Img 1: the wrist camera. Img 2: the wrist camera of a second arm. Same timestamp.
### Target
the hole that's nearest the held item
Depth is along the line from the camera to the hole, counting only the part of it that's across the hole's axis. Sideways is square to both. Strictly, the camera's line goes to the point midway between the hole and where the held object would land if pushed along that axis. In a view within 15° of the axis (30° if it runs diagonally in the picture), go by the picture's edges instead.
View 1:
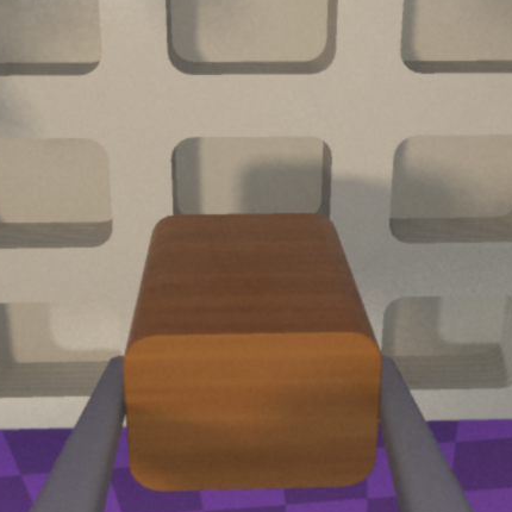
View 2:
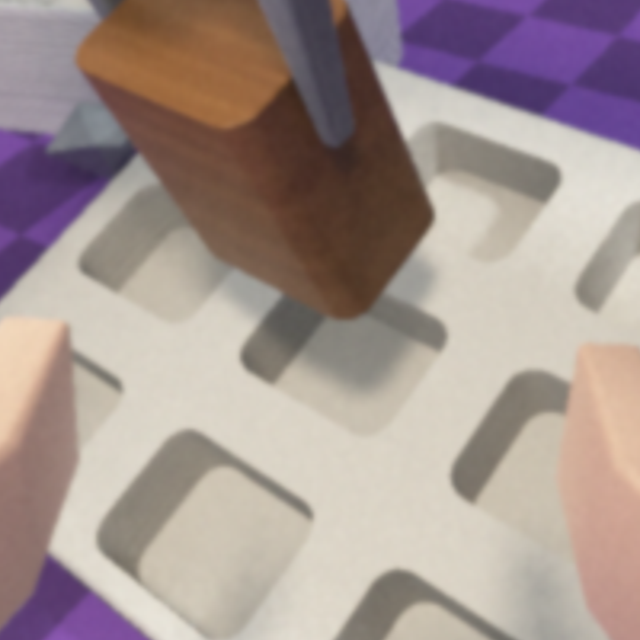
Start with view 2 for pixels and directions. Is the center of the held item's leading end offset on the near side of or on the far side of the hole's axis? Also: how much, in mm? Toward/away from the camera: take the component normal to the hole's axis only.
far side, 0.9 mm
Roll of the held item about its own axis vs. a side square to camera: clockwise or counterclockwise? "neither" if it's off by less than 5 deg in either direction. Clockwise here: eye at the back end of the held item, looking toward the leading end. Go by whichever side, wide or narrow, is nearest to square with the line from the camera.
counterclockwise
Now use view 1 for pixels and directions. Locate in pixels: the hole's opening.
[251, 192]
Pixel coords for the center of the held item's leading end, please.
[244, 274]
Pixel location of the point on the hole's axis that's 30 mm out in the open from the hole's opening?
[255, 228]
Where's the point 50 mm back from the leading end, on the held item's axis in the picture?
[251, 380]
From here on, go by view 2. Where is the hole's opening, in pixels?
[341, 344]
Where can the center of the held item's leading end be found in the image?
[319, 229]
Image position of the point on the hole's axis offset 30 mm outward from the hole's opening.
[299, 278]
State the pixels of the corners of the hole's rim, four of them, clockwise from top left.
[312, 257], [458, 328], [374, 446], [229, 360]
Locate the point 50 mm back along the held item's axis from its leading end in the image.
[231, 75]
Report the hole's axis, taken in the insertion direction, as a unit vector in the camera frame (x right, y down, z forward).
[0.27, 0.61, 0.75]
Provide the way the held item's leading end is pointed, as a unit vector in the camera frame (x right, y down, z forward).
[0.27, 0.61, 0.75]
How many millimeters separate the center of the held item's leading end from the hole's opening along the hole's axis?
39.7 mm
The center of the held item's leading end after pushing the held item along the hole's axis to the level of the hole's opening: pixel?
[372, 322]
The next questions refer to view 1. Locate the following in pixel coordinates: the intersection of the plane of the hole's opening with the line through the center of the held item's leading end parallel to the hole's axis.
[241, 219]
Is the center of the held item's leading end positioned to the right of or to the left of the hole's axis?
left
